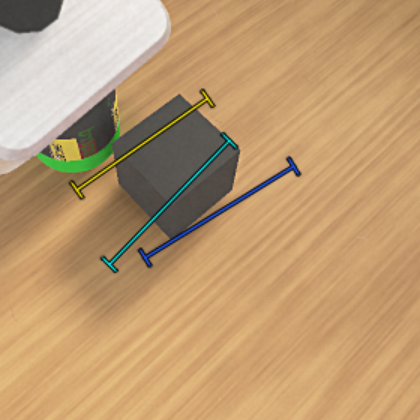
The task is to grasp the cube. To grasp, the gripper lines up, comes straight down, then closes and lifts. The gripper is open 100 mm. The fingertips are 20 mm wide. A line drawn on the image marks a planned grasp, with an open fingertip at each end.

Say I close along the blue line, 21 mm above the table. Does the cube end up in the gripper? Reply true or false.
false
